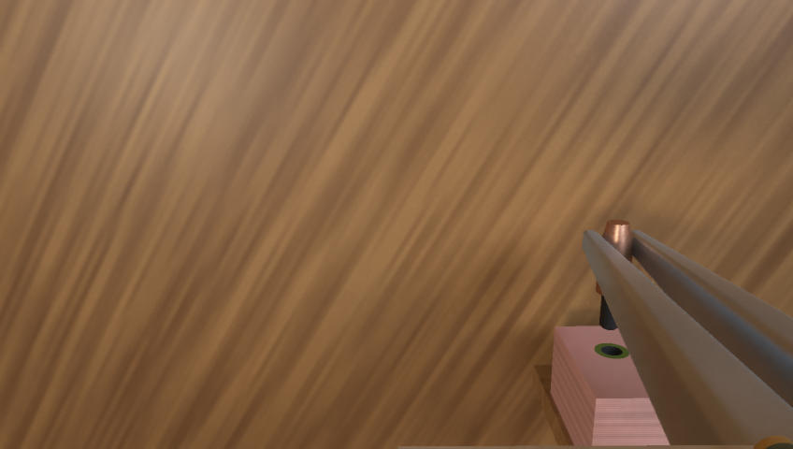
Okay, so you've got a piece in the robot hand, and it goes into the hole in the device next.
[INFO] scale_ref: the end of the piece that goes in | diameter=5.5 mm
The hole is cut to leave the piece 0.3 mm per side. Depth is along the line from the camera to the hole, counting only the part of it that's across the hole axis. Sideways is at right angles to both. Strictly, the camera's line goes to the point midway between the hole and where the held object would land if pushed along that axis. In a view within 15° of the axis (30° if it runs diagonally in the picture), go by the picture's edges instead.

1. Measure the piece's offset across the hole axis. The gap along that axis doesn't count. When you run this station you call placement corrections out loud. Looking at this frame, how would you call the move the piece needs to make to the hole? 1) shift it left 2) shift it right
2
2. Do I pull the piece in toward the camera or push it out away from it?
Push it out away from the camera, 4.9 mm.
